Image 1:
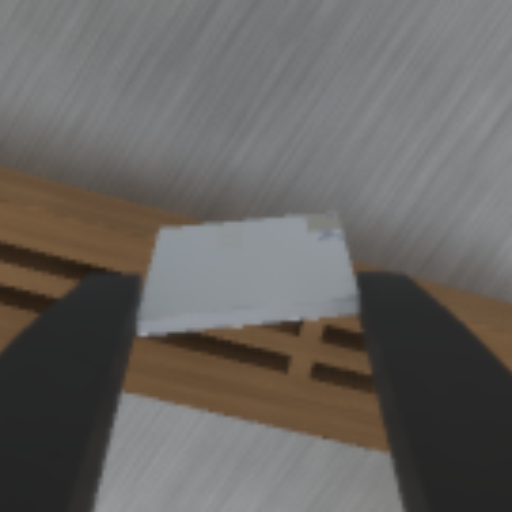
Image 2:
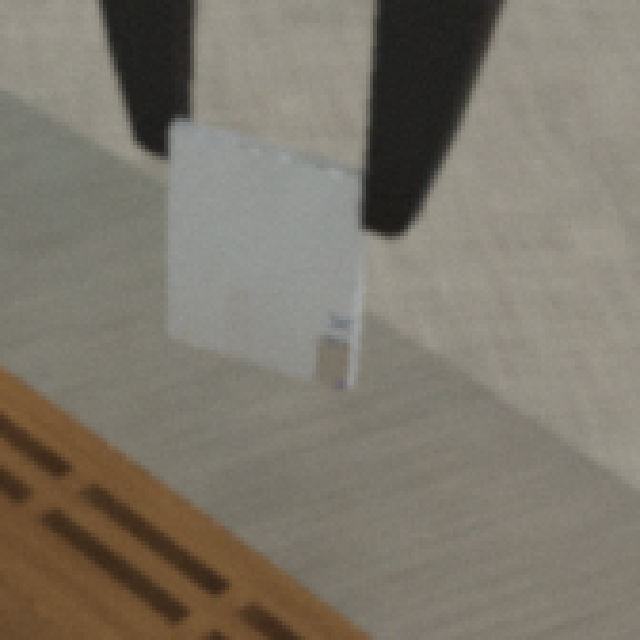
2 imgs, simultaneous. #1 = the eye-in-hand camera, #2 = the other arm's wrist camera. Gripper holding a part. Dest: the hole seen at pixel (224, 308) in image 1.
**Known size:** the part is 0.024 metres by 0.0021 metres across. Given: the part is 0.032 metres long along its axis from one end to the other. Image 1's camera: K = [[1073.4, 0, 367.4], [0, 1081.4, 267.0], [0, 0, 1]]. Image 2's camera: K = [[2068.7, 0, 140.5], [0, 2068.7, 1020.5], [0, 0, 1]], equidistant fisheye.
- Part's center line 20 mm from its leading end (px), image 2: (266, 231)
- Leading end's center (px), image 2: (259, 360)
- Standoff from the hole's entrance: 1.74 cm
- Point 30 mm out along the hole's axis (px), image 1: (219, 394)
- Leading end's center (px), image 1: (249, 227)
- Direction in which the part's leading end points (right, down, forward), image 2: [0.00, 0.52, 0.85]

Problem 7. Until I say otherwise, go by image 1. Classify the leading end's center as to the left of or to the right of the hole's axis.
Right

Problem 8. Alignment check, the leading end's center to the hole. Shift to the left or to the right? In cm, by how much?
0.32 cm left

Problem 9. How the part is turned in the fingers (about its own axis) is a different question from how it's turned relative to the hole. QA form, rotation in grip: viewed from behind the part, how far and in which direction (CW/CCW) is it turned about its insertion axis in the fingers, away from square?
6° CCW

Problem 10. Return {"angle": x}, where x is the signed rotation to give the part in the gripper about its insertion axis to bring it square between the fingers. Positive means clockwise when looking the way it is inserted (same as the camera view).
{"angle": 6}
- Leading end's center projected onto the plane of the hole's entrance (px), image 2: (254, 462)
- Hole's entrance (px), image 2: (152, 537)
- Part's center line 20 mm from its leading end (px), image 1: (249, 278)

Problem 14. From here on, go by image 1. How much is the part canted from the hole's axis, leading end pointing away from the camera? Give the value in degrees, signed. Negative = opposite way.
0
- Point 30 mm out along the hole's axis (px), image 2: (153, 354)

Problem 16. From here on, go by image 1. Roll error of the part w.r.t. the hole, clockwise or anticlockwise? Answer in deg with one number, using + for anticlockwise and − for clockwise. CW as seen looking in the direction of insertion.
21

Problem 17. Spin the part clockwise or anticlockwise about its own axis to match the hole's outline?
Clockwise

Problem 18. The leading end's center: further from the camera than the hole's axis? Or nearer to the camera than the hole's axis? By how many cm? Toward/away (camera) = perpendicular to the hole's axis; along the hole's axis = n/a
1.88 cm nearer

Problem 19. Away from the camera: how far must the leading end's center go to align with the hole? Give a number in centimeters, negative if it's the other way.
1.88
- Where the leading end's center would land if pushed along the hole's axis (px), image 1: (249, 192)

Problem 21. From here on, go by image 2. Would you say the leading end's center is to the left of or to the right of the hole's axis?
Right
